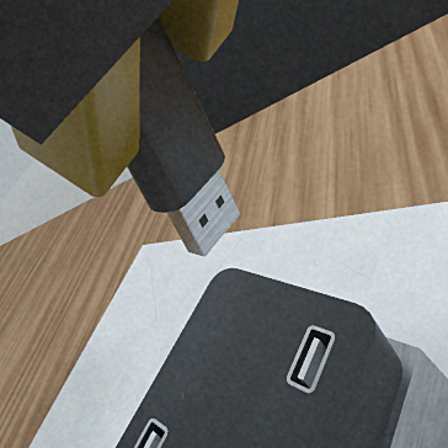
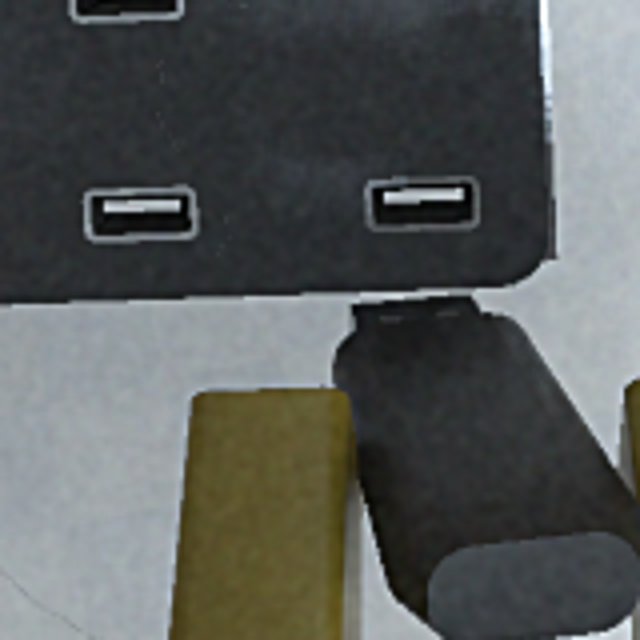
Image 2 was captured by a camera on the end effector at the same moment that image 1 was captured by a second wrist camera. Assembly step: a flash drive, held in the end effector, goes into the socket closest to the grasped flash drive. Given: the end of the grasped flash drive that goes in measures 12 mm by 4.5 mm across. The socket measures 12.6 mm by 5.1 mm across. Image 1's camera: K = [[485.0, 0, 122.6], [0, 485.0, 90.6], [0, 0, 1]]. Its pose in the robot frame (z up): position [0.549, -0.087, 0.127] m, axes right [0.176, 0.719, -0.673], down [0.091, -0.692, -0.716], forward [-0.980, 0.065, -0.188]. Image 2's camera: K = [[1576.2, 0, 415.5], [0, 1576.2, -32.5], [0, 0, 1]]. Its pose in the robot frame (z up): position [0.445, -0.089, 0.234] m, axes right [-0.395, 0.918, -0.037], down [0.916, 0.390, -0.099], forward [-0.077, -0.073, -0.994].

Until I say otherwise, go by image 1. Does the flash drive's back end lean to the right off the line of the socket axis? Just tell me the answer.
yes
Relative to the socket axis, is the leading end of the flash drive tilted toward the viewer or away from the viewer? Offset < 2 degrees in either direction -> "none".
toward
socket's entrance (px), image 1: [310, 357]
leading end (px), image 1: [215, 233]
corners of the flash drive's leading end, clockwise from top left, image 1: [223, 210], [241, 214], [205, 258], [187, 252]
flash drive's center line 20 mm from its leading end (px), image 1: [170, 146]
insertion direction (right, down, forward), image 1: [0.56, 0.74, 0.36]
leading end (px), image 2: [411, 320]
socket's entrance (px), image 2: [422, 204]
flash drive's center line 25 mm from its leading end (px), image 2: [457, 420]
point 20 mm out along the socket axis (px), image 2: [418, 250]
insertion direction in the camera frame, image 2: [0.03, -0.11, 0.99]
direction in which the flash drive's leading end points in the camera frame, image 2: [-0.15, -0.10, 0.98]
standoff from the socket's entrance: 43.1 mm
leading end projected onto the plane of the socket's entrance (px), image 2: [422, 204]
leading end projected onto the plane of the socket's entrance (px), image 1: [310, 357]
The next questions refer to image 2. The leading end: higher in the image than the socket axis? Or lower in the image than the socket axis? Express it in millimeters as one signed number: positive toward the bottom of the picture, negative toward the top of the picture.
0.0
